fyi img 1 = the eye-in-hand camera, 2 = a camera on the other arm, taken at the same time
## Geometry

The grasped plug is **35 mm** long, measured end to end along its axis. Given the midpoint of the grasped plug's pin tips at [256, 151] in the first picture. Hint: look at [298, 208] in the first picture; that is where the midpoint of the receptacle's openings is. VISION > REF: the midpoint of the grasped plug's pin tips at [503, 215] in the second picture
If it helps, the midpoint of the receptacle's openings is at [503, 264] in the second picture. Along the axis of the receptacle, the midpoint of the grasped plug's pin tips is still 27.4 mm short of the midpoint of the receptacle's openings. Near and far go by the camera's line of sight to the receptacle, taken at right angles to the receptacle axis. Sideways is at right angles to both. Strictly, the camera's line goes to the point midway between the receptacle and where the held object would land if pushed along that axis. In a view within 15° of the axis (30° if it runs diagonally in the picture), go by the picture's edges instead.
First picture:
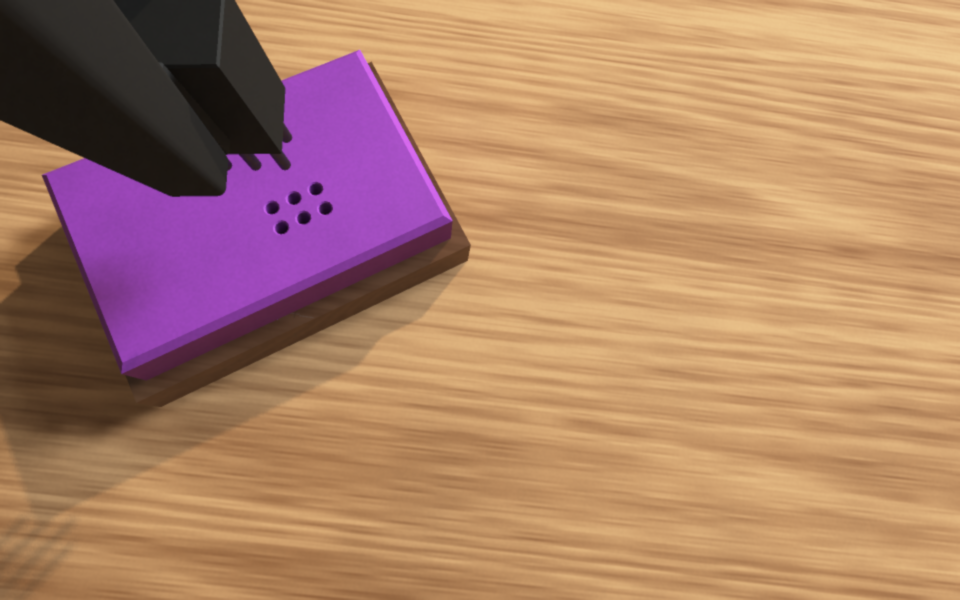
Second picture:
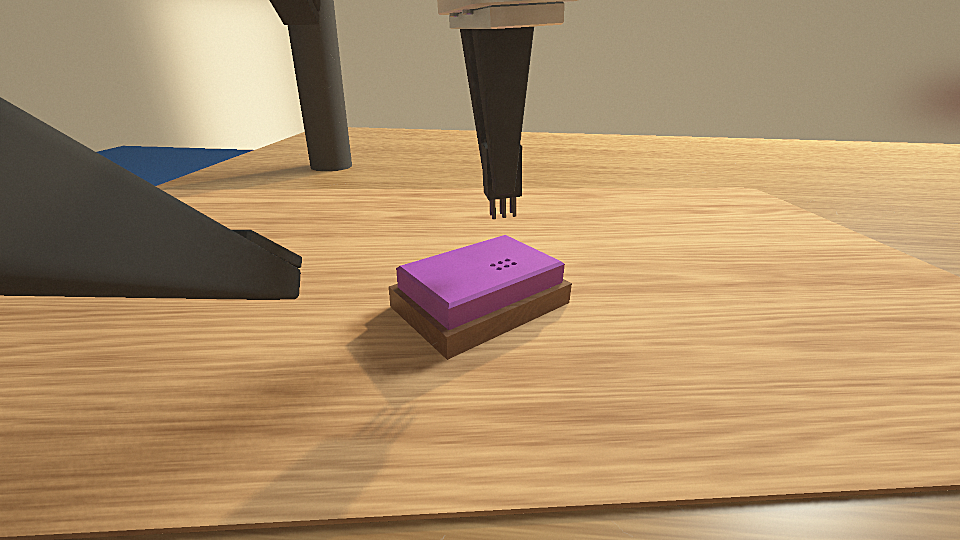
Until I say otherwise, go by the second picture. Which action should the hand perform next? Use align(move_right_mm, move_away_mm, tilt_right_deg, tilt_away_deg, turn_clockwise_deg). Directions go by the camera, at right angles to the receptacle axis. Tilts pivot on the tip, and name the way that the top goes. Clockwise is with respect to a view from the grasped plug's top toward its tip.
align(1.2, 1.2, 4, 4, -27)
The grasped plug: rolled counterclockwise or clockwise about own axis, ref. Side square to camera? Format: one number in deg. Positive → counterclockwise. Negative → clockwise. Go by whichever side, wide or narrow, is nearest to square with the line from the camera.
13.3
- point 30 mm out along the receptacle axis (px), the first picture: [262, 139]
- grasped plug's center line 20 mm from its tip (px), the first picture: [207, 90]
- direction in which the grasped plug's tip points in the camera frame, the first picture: [0.00, 0.20, 0.98]
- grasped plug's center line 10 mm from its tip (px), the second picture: [502, 196]
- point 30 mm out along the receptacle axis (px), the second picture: [505, 209]
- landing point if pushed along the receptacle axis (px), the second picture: [500, 265]
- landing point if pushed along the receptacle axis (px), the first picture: [291, 211]
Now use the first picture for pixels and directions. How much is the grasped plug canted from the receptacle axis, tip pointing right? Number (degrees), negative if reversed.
5.1
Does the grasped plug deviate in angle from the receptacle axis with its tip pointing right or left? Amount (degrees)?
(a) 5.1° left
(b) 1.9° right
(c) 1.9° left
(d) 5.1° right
d
